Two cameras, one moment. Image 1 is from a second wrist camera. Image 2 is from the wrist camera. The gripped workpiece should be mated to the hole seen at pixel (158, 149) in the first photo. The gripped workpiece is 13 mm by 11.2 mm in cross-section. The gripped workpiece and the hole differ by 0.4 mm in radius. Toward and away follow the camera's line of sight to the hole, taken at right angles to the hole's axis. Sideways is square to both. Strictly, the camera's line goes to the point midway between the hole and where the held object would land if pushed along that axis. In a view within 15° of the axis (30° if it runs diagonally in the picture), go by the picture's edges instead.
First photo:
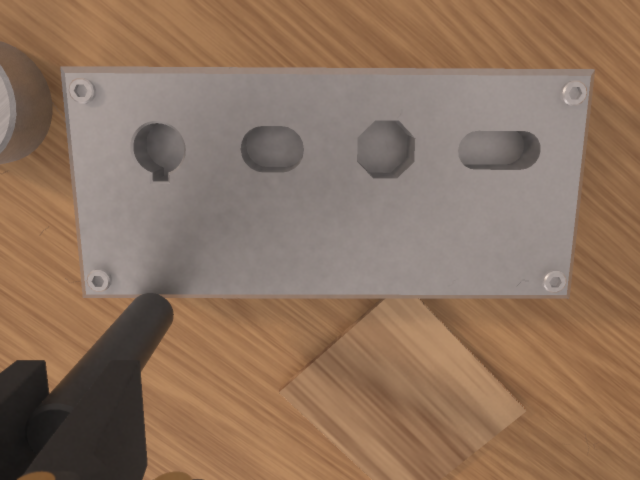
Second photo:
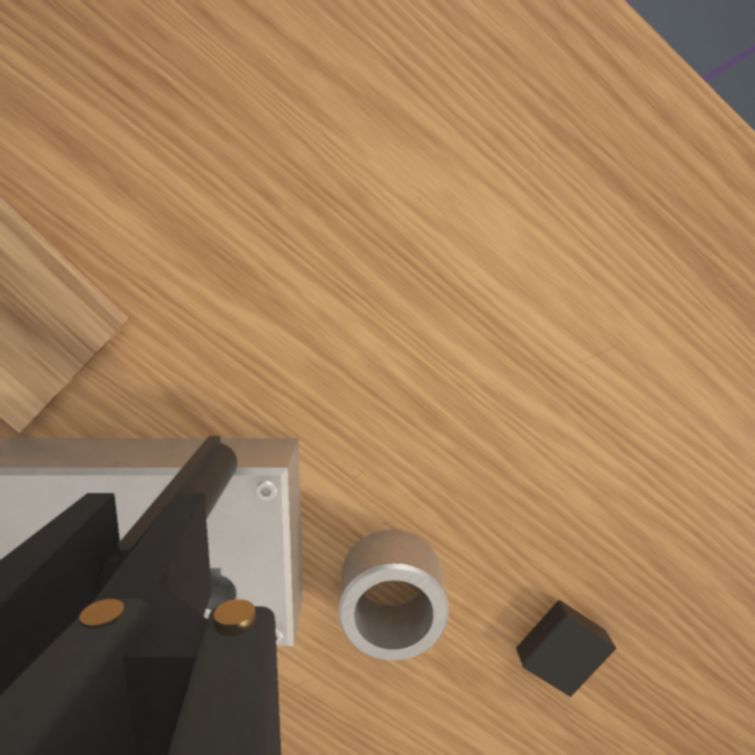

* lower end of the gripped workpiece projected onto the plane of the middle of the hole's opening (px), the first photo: (153, 311)
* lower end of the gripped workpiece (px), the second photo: (217, 461)
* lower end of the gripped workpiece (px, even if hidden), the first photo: (152, 313)
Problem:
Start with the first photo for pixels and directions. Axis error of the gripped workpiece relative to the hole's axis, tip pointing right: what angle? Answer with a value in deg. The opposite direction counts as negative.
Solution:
0
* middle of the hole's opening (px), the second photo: (214, 593)
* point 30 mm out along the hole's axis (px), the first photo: (115, 162)
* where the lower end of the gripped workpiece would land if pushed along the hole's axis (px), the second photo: (218, 459)
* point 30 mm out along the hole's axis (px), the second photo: (178, 673)
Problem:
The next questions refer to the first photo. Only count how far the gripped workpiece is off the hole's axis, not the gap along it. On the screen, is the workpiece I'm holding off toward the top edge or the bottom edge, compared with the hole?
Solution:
bottom
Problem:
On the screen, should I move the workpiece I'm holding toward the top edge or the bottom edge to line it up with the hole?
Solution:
top
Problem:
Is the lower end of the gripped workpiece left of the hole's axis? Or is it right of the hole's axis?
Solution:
left
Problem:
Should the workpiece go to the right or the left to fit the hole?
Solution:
It should go to the right.
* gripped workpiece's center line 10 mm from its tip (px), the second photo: (206, 476)
